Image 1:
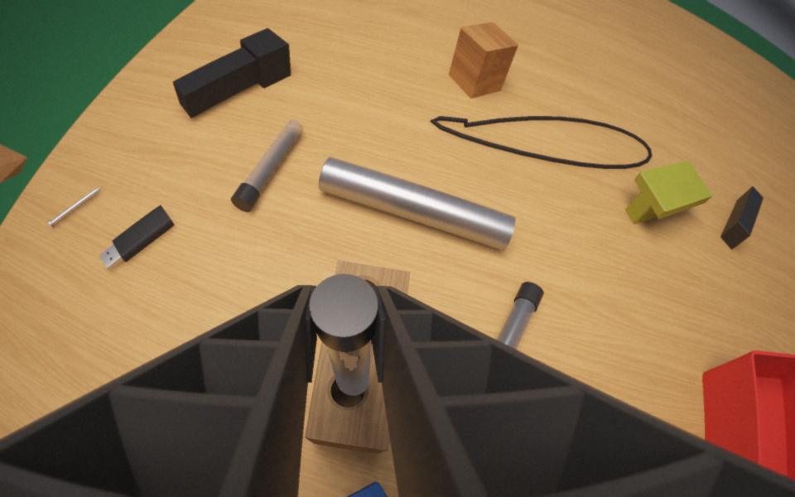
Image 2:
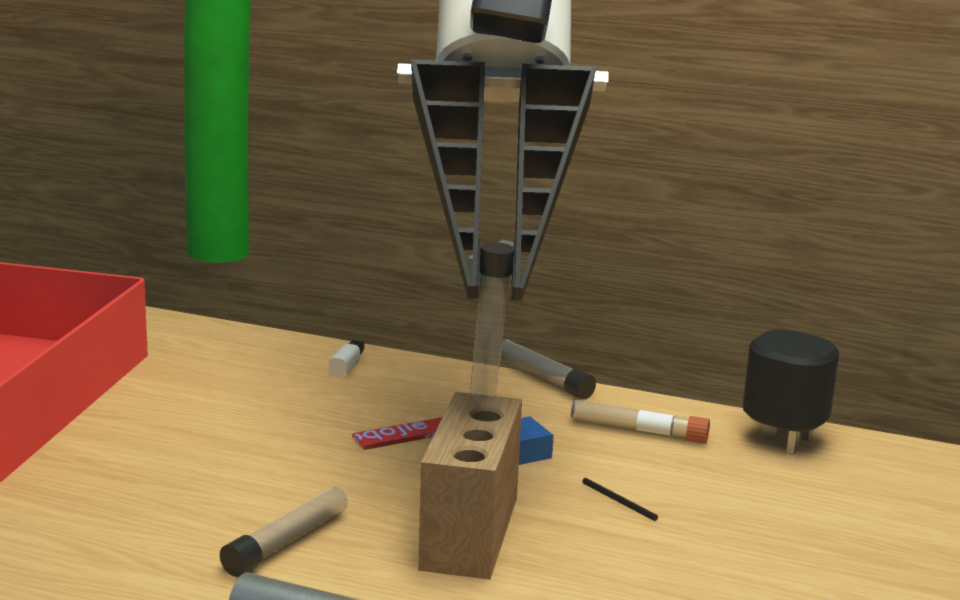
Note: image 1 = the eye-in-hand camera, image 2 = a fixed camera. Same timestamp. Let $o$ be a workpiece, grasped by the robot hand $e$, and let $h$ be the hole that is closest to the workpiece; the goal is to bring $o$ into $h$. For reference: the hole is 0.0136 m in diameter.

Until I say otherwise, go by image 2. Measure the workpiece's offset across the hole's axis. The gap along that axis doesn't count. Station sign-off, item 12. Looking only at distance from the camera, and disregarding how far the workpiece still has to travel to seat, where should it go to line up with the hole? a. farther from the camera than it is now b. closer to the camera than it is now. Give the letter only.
a
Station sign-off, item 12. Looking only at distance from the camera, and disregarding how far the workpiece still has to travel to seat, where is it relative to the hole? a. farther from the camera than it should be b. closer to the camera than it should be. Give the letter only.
b
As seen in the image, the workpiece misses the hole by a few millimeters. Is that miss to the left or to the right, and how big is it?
To the left, 2 mm
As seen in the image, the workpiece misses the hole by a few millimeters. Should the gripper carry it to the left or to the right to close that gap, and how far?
To the right, 2 mm
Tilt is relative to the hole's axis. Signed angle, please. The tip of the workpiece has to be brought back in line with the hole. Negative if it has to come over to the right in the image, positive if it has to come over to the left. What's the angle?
-3°
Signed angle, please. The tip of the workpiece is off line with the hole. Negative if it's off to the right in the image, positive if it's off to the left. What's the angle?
3°
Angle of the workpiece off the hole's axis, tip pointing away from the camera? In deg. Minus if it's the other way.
2
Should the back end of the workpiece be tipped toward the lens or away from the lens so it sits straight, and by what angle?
Away from the lens, 2°
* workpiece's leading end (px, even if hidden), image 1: (353, 379)
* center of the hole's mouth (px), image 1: (347, 390)
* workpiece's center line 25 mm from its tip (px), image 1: (350, 362)
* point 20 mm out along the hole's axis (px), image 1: (348, 380)
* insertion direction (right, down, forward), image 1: [-0.12, 0.48, 0.87]
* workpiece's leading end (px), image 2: (483, 394)
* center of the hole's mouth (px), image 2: (486, 414)
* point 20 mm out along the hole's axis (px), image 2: (488, 374)
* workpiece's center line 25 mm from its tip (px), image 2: (488, 345)
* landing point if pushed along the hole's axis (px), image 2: (482, 415)
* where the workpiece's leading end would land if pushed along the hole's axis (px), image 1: (352, 385)
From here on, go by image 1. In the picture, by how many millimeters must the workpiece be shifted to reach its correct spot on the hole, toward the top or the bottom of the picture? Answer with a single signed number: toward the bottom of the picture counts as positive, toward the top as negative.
+2 mm
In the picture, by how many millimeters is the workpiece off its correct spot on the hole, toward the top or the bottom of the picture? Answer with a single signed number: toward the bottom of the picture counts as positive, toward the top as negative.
-2 mm
